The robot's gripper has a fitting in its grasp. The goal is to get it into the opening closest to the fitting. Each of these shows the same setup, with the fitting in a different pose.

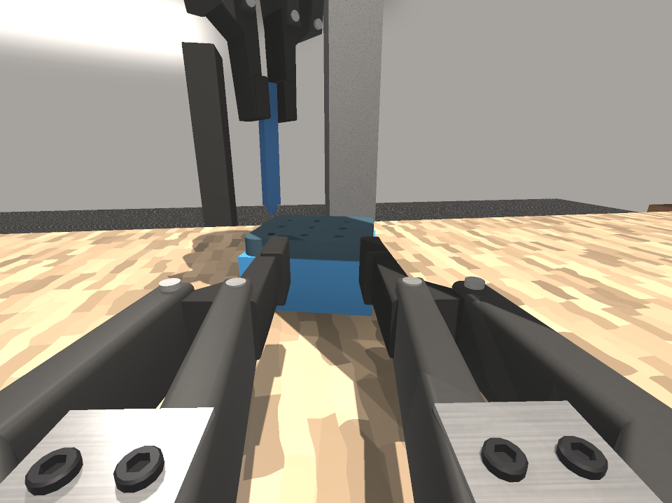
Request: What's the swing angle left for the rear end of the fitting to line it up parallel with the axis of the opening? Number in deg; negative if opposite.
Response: 1
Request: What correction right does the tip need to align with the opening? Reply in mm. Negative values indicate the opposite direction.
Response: -1.1
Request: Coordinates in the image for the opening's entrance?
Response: (271, 234)

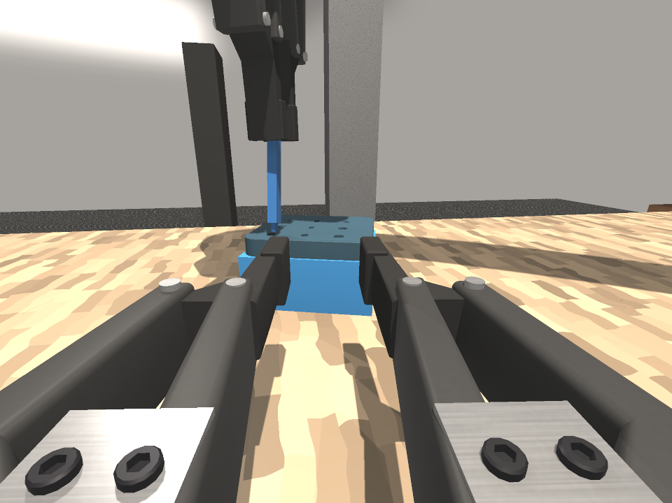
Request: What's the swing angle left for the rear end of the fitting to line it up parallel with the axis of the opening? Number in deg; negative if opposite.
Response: 3
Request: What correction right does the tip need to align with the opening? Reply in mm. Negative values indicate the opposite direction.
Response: -1.7
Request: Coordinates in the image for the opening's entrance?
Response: (271, 234)

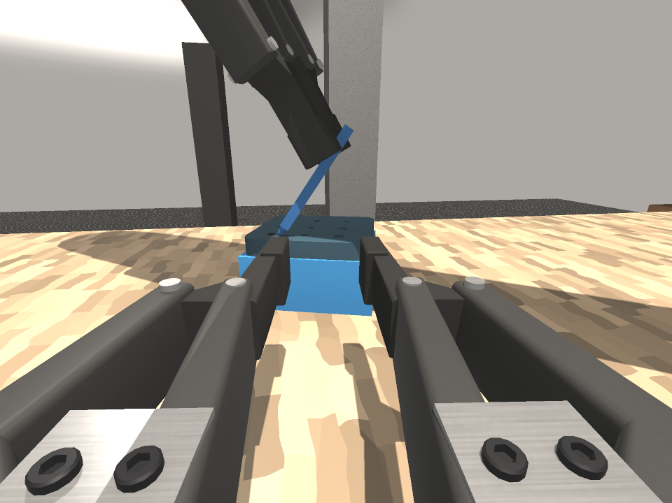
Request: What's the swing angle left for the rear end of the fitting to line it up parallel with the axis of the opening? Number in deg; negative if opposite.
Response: 33
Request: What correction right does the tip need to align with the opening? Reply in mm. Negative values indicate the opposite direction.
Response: -4.9
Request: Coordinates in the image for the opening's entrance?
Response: (271, 234)

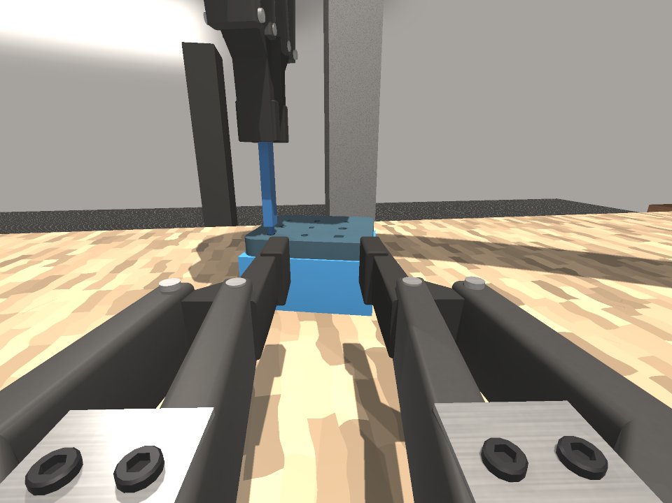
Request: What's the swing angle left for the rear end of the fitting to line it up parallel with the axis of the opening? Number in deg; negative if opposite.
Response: 0
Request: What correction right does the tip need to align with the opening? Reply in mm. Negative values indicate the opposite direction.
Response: 0.0
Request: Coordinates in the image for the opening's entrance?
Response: (271, 234)

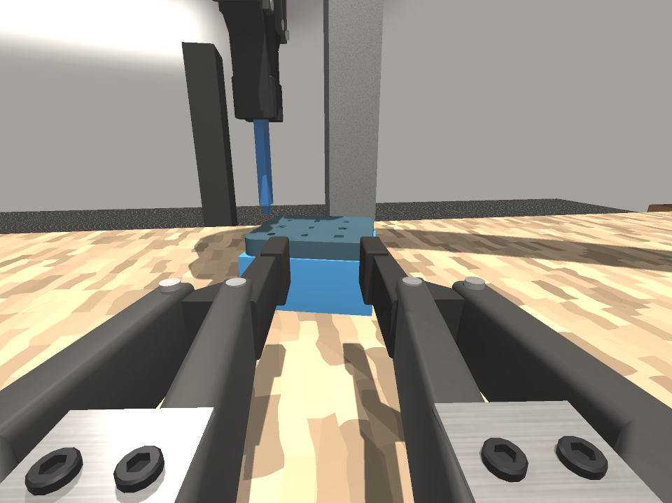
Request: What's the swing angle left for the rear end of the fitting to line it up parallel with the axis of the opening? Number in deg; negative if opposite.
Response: 0
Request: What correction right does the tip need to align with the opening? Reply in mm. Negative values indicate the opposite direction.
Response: 1.6
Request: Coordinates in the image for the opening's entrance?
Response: (271, 234)
